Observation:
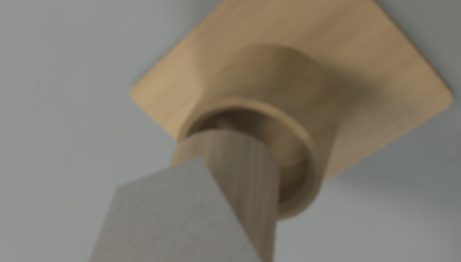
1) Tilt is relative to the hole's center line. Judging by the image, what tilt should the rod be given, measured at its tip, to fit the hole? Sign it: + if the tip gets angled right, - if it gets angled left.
13.5°

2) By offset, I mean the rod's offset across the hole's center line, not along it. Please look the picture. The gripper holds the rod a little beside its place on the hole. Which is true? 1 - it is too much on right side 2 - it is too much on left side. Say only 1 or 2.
2
